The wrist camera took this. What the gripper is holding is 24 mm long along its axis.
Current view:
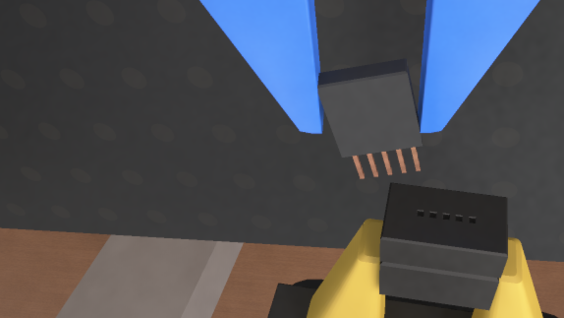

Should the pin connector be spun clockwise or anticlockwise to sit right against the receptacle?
clockwise
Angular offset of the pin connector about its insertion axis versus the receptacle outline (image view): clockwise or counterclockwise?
counterclockwise
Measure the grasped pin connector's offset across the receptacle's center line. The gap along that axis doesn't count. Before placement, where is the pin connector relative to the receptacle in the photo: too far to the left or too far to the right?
It's too far to the left.
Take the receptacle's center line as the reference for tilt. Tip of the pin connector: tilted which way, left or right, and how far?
12° to the right
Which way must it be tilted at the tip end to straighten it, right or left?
left
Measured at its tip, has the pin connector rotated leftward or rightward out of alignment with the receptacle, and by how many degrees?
Rightward, 12°
